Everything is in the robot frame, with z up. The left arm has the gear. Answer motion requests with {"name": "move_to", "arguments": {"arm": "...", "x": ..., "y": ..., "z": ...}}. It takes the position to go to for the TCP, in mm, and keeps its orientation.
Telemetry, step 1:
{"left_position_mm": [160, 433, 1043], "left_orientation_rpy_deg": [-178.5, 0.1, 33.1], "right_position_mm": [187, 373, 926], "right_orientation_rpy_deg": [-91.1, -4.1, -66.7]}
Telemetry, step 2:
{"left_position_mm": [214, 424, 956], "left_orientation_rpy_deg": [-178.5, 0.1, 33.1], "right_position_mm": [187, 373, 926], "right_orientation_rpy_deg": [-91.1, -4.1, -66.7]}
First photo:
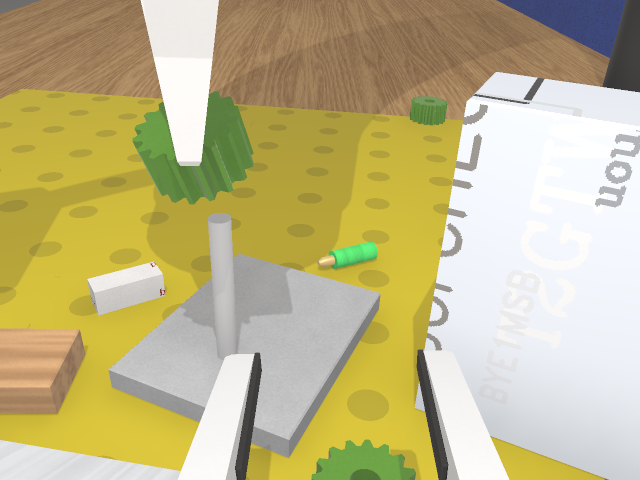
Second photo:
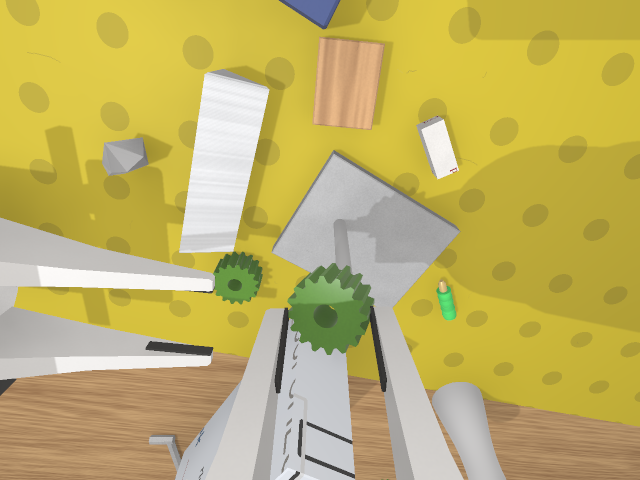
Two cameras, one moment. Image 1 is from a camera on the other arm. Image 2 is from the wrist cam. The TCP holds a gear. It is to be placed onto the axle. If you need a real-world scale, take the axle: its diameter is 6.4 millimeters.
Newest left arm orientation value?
[-178.5, 0.1, 33.1]
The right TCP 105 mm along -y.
{"name": "move_to", "arguments": {"arm": "right", "x": 187, "y": 268, "z": 926}}
